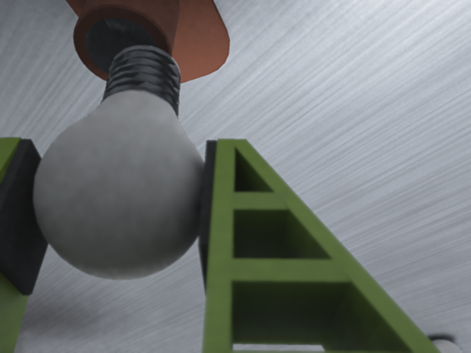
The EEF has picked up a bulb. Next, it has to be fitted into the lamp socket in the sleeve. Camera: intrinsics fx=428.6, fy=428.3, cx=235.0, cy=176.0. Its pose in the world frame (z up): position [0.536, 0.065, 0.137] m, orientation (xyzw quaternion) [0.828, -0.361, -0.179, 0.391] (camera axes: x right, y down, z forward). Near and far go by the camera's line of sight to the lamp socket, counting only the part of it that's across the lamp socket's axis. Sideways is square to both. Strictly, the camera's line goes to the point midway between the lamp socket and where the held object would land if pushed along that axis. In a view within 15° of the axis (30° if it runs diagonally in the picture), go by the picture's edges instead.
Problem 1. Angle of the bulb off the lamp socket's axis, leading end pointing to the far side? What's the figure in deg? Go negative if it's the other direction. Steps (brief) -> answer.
If it were straight, the bulb would be seen about 39° from end-on
It's seen about 38° from end-on
Its rear end leans 39 - 38 = 1° to the near side, so its leading end points to the far side
Final answer: 1

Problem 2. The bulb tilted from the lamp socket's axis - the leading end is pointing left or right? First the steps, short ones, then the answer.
Leading end at (146, 73)
30 mm back along its center line: (125, 194)
If it were straight, that would be at (118, 195)
The difference has a component of 7.1 px right
At about 6.73 px/mm, that's 7.1 / 6.73 = 1.1 mm
Its rear end leans asin(1.1 / 30) = 2° that way, so its leading end points left
Final answer: Left

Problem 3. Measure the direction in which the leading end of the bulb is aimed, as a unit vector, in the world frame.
[-0.04, 0.02, -1.00]

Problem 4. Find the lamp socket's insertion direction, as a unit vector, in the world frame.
[0.00, 0.00, -1.00]

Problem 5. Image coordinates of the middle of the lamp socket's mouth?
(122, 50)

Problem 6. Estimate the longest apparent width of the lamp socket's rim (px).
76 px

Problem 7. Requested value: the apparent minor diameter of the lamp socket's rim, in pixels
58 px

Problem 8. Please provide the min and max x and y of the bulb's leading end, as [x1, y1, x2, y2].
[111, 43, 180, 99]

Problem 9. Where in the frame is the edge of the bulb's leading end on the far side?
(139, 98)

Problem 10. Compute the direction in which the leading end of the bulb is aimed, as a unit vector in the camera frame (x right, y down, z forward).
[-0.03, -0.77, 0.64]

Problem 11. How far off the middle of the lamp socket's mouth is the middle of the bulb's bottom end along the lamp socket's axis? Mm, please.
4.8 mm

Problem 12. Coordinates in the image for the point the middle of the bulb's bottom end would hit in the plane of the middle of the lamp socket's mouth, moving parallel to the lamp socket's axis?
(149, 58)
